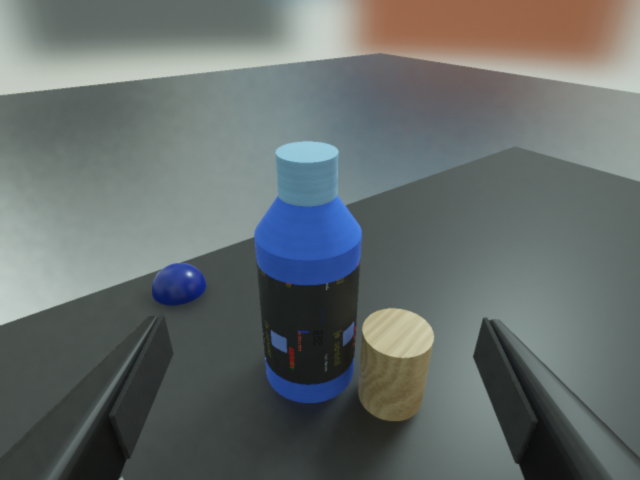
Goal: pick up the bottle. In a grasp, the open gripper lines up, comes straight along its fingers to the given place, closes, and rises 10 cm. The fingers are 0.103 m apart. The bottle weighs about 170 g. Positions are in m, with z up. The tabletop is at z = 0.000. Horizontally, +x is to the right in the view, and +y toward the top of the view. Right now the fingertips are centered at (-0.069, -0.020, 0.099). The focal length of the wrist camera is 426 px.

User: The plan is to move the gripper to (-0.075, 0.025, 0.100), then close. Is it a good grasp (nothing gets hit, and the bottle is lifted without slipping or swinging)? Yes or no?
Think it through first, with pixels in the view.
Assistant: Open fingertips: (187, 258) and (429, 260)
Their height above the table: 0.100 m
Way in: clear.
Between the pads: nothing. They close 0.006 m short of it.
Answer: No
